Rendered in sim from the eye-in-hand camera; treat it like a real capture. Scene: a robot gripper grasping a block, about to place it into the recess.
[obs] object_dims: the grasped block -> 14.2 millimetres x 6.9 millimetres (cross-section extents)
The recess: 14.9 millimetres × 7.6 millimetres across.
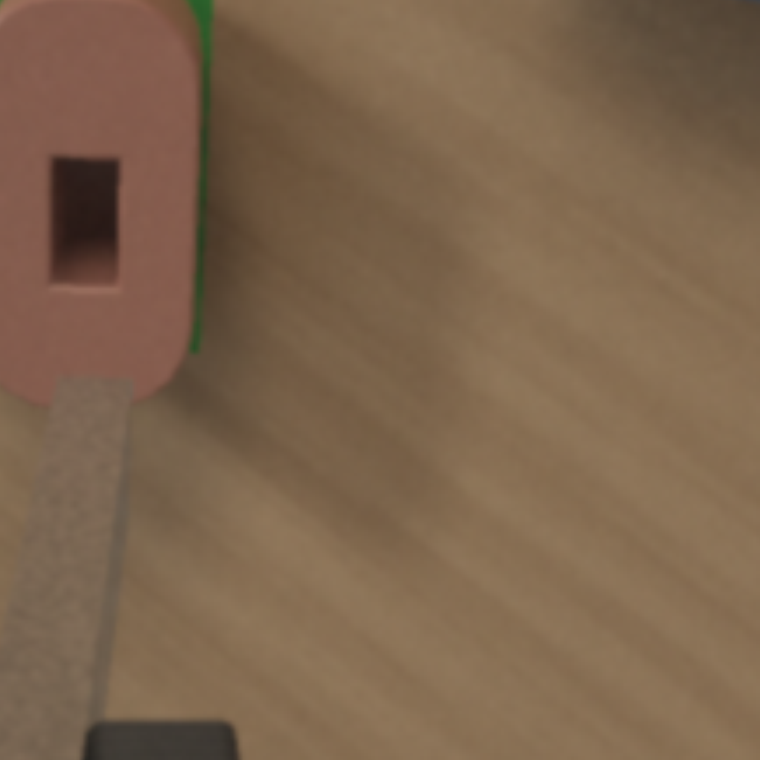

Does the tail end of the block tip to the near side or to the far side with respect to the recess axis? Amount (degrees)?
far side, 5.3°

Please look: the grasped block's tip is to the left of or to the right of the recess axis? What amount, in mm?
right, 5.1 mm

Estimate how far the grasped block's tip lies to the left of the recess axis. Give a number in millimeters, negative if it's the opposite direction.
-5.1

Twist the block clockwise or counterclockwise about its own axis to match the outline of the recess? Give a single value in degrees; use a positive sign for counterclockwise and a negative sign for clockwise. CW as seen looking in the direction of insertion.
+0.2

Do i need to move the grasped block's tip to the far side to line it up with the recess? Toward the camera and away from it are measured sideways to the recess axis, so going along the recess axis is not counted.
no

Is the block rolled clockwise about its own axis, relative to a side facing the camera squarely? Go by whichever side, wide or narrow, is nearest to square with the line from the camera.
no

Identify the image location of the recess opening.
(85, 224)

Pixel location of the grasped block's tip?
(94, 444)

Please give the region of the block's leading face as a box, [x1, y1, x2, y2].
[57, 375, 132, 510]

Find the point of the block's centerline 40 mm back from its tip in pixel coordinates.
(52, 698)

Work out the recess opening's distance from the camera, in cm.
19.9 cm

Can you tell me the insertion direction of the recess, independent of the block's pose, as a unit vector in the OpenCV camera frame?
[0.10, -0.38, 0.92]

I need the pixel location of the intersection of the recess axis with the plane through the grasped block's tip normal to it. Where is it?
(59, 337)

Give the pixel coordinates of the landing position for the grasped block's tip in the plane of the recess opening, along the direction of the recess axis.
(113, 315)
